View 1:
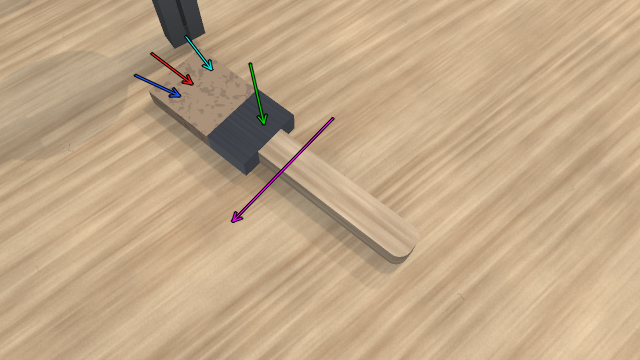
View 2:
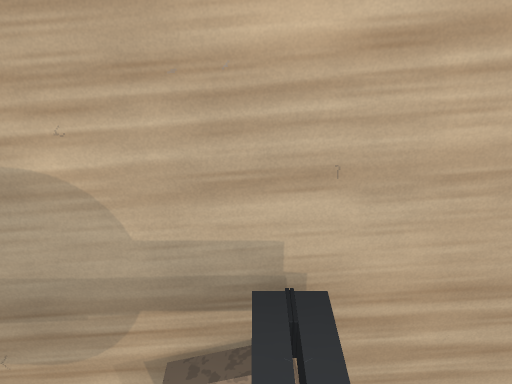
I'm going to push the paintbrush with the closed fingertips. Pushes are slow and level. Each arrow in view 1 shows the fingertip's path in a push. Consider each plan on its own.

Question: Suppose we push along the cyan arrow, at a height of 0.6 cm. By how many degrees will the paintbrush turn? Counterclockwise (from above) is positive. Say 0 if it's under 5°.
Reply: 0

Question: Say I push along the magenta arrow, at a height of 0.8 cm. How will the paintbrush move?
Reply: It slides, and turns clockwise by about 45° (seen from above).
